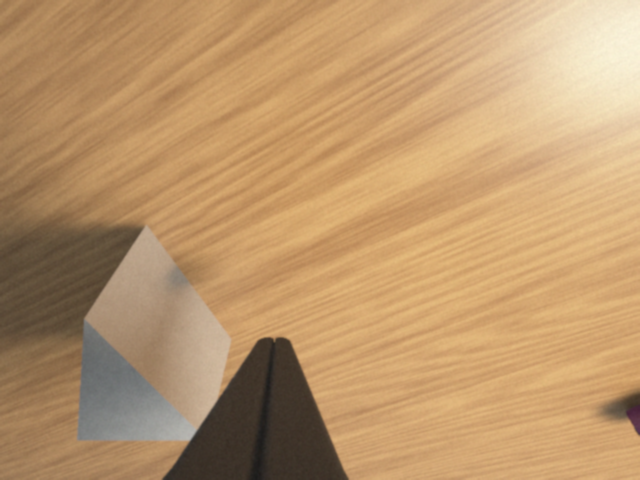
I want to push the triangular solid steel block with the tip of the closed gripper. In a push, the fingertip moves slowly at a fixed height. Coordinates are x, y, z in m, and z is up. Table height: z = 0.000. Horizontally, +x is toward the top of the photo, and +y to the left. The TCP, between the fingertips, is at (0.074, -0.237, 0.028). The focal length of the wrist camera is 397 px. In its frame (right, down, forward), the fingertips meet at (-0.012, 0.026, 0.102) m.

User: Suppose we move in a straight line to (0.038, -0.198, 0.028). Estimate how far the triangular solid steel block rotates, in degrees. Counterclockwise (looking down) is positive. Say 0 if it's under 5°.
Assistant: -49

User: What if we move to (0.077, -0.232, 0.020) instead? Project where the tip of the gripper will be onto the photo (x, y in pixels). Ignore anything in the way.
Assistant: (259, 309)

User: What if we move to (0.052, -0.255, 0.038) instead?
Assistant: (345, 427)
